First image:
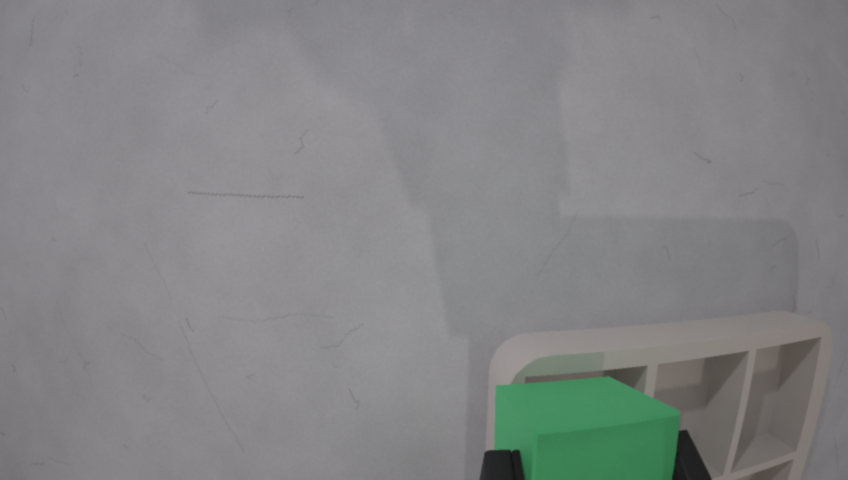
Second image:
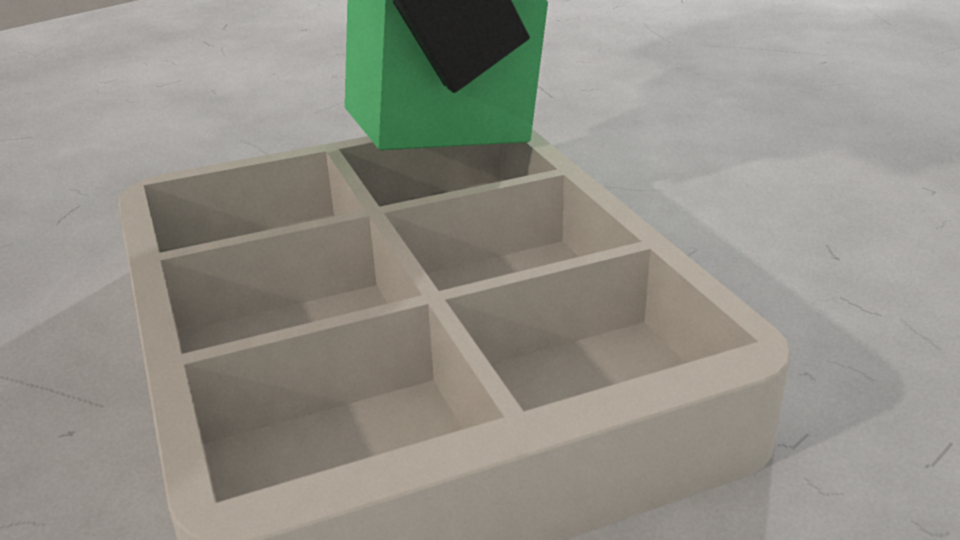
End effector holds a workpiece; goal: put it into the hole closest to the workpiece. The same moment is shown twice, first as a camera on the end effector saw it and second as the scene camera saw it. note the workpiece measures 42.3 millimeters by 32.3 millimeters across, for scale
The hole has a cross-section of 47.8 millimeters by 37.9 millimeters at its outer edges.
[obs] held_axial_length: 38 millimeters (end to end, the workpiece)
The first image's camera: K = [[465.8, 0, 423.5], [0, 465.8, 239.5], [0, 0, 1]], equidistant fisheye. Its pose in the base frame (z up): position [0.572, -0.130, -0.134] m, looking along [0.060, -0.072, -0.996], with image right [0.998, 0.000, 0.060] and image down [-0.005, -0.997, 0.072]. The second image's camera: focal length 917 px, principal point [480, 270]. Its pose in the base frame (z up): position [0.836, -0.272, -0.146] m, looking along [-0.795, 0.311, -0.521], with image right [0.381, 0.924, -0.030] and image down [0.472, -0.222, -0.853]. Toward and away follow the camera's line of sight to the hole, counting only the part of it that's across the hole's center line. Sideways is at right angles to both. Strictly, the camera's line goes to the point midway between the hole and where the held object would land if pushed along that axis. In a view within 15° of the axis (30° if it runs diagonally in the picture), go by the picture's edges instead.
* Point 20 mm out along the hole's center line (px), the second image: [440, 86]
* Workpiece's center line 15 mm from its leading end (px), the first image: [568, 474]
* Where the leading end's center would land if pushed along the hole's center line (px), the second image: [436, 142]
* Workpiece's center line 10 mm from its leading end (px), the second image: [438, 90]

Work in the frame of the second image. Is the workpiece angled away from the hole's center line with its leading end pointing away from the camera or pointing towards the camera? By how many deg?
Towards, 3°

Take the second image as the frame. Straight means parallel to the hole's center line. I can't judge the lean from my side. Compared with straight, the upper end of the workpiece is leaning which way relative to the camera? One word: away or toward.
away
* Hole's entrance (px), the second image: [444, 158]

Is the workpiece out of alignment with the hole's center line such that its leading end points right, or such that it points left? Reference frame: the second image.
Left

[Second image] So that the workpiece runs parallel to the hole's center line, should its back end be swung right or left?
Left
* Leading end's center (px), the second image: [435, 126]
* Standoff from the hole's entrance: 5 mm
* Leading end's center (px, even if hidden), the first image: [550, 453]

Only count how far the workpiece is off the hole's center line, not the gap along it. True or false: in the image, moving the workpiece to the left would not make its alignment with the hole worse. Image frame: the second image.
False
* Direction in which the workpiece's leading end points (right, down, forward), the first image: [-0.05, 0.07, 1.00]

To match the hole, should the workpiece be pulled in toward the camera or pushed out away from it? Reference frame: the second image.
Pulled in

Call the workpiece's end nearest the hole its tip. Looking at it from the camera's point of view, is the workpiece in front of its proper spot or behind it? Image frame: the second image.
behind
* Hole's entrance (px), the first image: [581, 446]
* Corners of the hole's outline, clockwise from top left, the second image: [338, 148], [499, 119], [557, 169], [379, 206]
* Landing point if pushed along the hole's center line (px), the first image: [545, 445]

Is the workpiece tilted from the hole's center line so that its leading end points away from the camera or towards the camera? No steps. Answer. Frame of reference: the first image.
Away

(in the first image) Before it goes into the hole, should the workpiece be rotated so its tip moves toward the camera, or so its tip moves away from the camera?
It should be rotated so its tip moves toward the camera.
